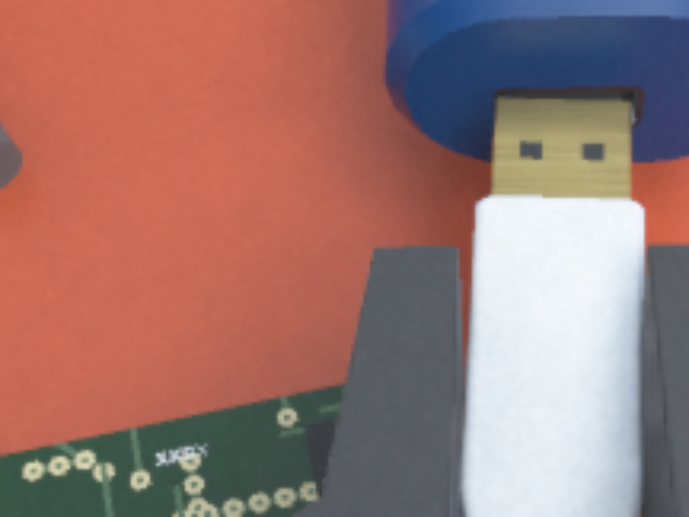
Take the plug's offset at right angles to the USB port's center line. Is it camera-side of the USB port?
Yes.

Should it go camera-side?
No.

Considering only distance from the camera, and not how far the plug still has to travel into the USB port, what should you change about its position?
Move it farther from the camera

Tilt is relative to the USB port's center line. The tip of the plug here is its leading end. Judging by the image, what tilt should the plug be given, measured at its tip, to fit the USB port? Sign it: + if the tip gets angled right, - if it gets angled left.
-3°

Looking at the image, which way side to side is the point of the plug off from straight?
Right
